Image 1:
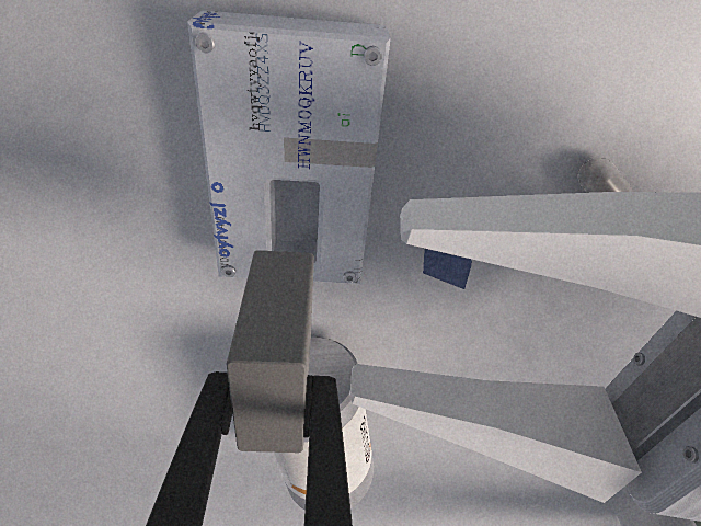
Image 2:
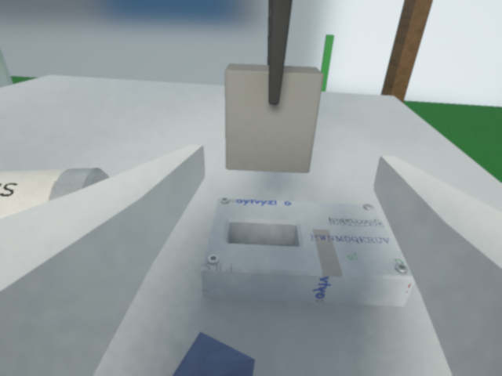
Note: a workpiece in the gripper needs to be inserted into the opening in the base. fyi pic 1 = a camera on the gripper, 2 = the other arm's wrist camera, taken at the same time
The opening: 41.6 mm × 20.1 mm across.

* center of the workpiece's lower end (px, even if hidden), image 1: (284, 297)
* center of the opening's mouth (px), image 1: (294, 226)
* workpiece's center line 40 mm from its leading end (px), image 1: (270, 394)
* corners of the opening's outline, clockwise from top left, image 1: (268, 181), (319, 184), (316, 266), (271, 264)
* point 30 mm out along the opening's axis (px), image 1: (288, 271)
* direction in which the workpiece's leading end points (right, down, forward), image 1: [-0.01, -0.61, 0.79]
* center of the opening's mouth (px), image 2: (262, 231)
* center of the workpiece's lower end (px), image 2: (267, 163)
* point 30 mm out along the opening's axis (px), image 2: (265, 187)
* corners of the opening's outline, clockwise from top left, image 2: (229, 219), (296, 222), (300, 244), (225, 240)
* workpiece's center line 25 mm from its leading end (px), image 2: (270, 115)
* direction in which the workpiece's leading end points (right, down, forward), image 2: [-0.04, 0.87, 0.50]
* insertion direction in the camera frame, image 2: [-0.03, 0.86, 0.50]
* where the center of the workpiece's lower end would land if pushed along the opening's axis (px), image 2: (262, 231)
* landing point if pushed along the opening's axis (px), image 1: (293, 227)

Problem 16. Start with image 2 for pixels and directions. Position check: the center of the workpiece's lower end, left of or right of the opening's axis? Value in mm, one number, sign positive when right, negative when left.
-0.3

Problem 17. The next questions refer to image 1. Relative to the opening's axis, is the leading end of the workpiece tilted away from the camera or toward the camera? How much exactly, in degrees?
0°
